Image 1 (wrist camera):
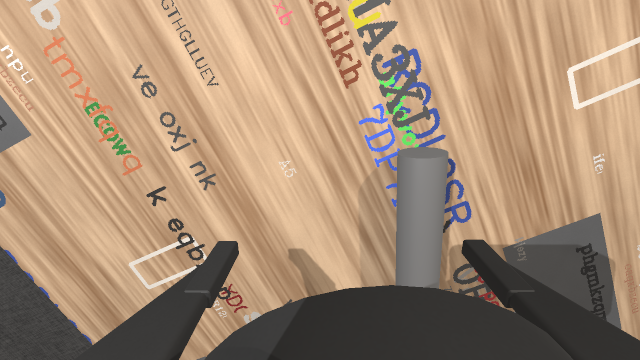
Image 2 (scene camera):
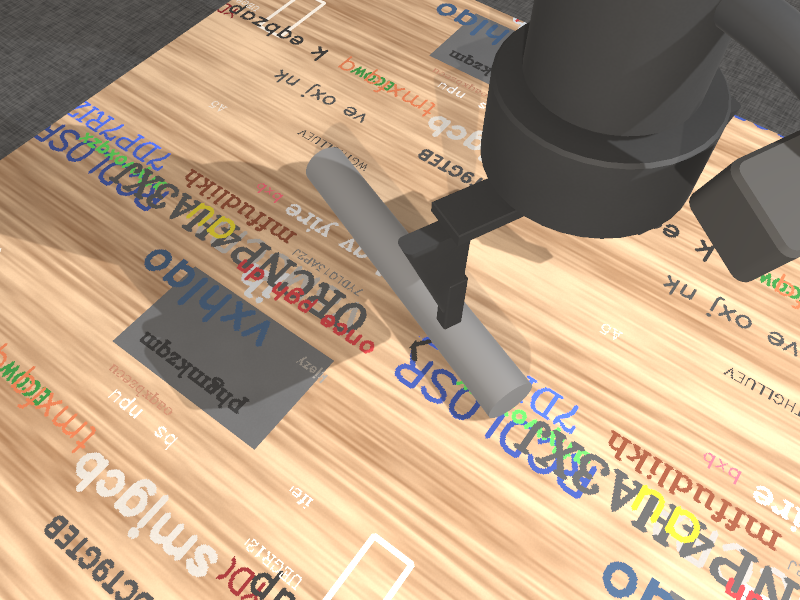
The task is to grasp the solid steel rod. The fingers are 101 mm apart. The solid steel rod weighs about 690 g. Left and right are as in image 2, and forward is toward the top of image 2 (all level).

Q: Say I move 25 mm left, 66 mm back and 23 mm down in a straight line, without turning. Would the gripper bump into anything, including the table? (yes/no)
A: no
